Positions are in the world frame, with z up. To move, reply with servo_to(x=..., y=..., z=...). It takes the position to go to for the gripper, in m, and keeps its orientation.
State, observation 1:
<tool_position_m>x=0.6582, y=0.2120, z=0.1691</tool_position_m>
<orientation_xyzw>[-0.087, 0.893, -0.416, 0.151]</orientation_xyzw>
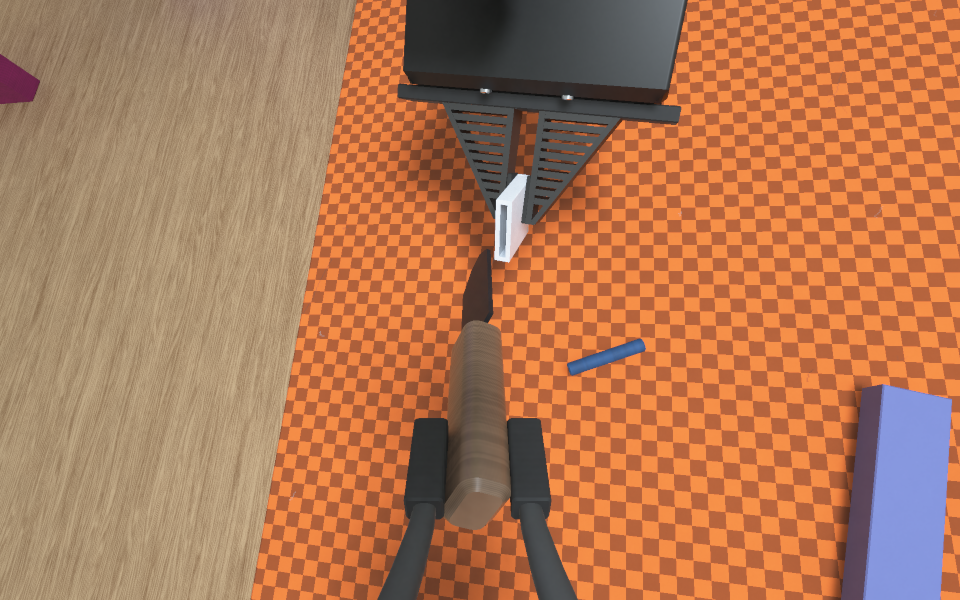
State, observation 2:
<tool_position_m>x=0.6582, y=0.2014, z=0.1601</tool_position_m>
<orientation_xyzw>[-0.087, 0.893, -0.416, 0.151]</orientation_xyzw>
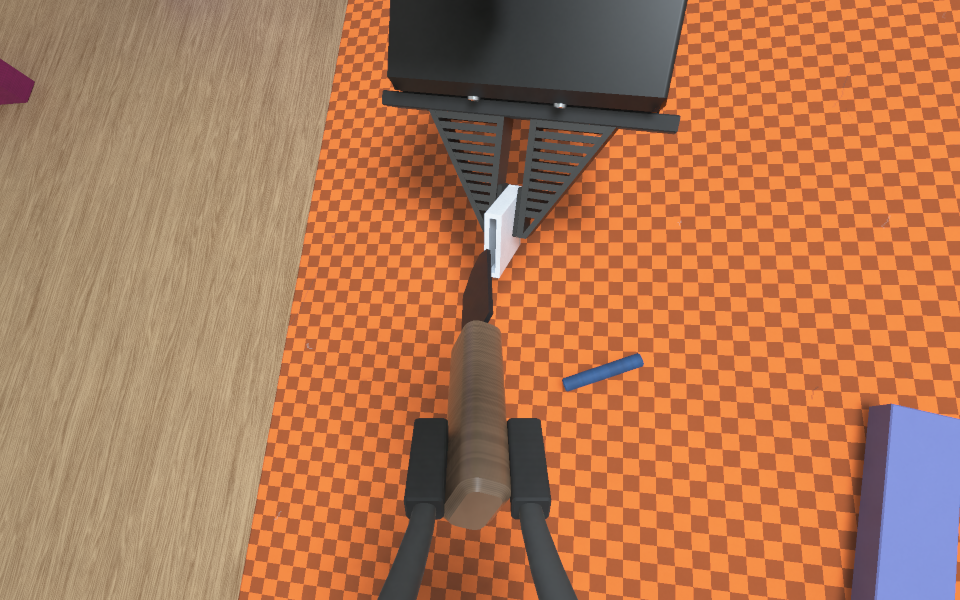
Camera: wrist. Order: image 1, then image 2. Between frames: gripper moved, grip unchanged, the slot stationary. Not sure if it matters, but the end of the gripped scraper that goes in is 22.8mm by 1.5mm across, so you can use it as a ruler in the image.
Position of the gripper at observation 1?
x=0.6582, y=0.2120, z=0.1691
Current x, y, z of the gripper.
x=0.6582, y=0.2014, z=0.1601
